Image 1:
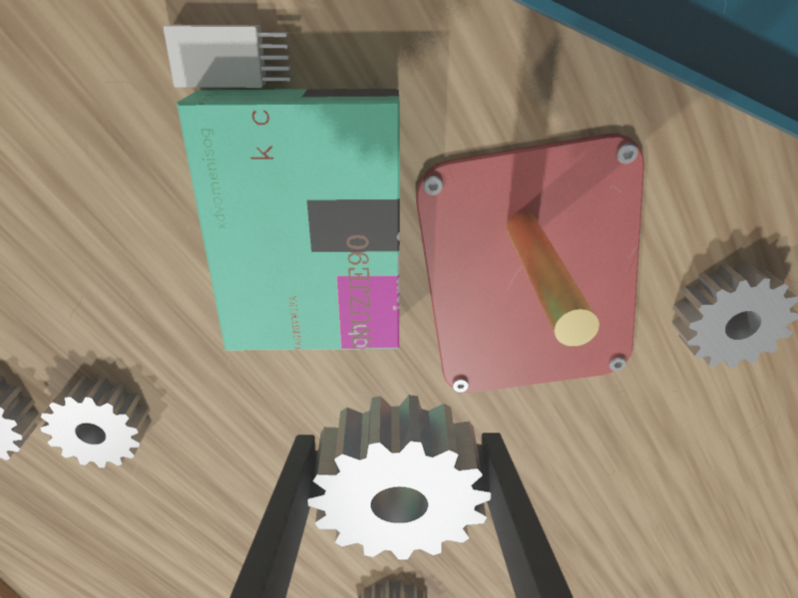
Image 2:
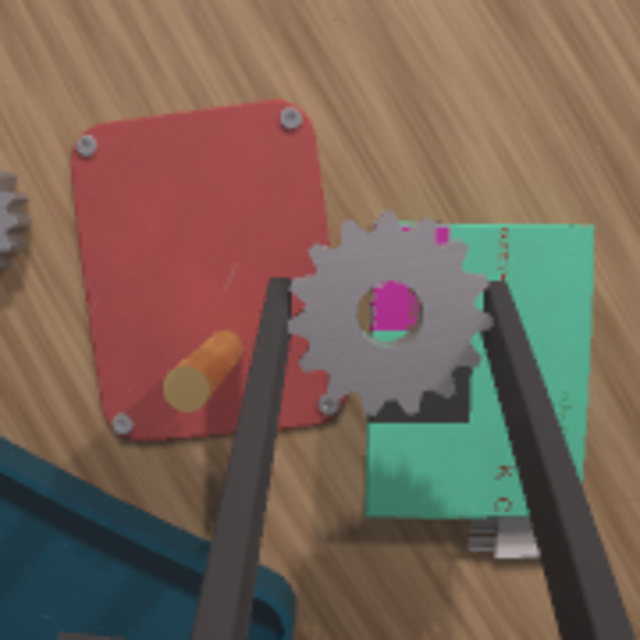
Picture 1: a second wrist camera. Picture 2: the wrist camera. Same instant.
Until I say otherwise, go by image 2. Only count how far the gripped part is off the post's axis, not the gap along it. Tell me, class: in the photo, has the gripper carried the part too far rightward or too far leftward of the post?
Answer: It has carried it too far rightward.

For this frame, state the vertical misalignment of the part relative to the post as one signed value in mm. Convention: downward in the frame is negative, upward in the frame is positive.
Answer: +18 mm

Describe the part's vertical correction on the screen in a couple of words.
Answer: Move it down

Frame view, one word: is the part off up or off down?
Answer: up

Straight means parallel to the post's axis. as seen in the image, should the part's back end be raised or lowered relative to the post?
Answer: it should be lowered.

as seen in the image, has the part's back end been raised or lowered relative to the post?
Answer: it's been raised.

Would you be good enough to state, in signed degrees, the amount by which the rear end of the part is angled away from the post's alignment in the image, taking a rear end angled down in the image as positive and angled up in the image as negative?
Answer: -2°
